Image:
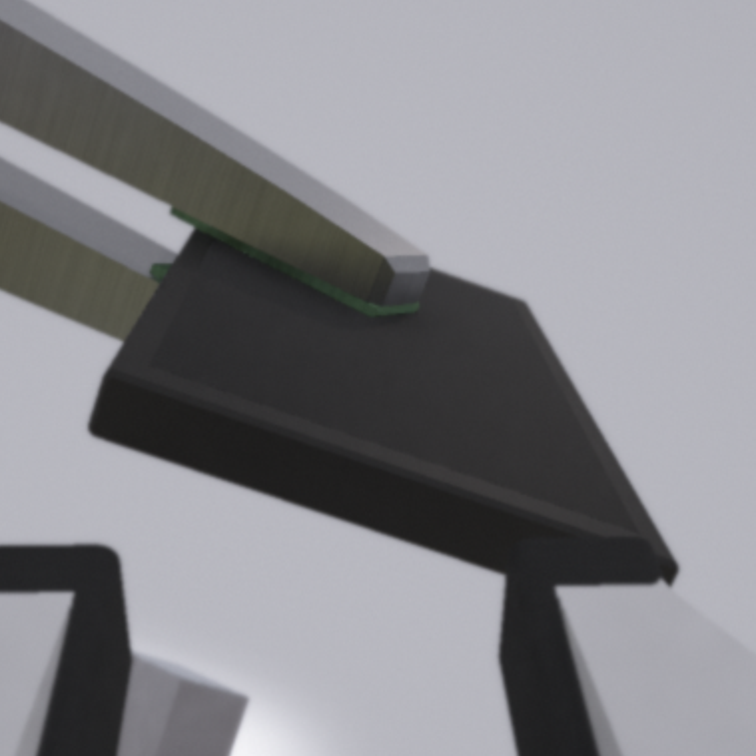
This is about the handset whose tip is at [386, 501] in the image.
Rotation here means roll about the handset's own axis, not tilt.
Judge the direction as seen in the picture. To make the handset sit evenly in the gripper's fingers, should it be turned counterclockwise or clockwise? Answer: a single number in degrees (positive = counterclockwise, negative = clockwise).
-1
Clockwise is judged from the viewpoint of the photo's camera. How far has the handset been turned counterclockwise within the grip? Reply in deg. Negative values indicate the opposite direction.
1
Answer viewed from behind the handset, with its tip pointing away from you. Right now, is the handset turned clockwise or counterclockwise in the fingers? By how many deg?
clockwise, 1°
